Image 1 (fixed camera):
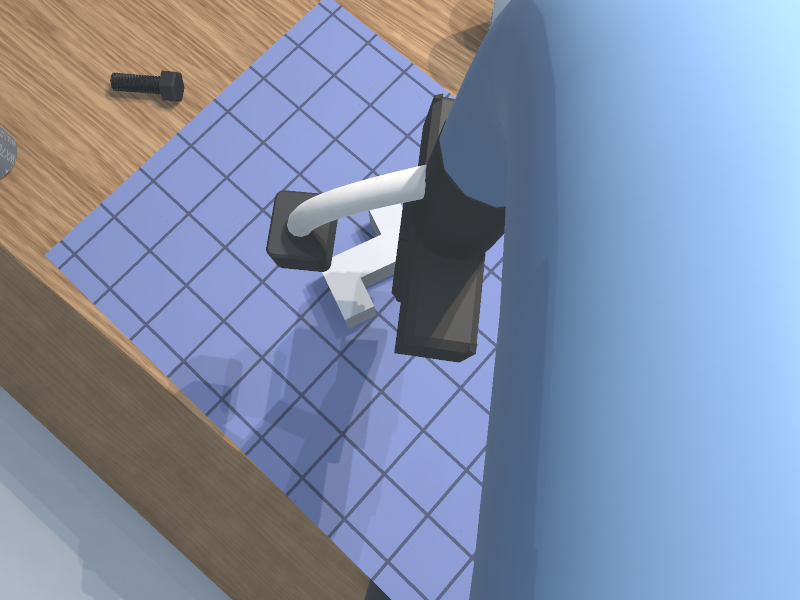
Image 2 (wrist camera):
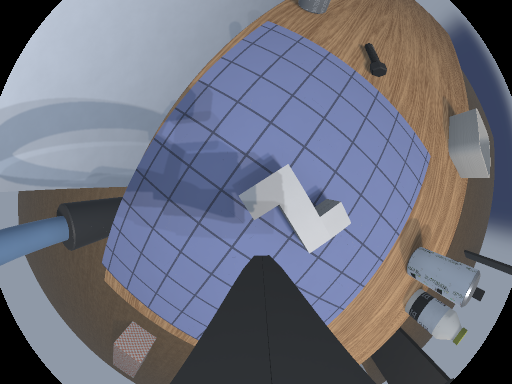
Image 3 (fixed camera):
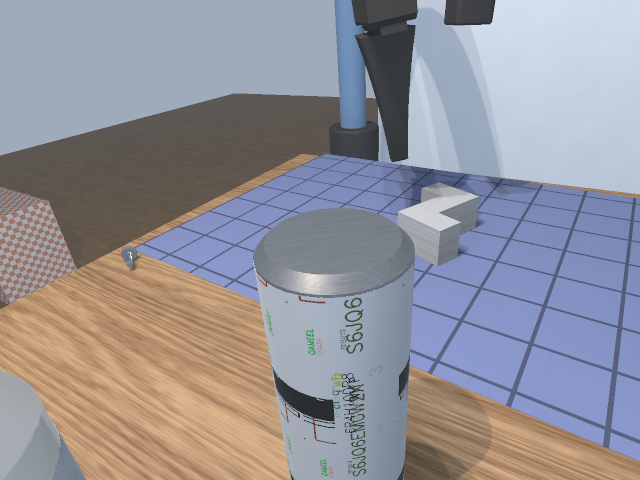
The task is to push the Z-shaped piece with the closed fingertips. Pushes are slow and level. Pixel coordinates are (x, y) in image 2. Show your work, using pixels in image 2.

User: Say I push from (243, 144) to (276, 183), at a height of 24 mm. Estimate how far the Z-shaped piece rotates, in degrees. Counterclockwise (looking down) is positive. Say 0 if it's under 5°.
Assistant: Center of mass: (295, 208)
Looking along the push, its line passes 1 mm left of the center of mass.
That leaves almost no lever to turn it.
Answer: 0
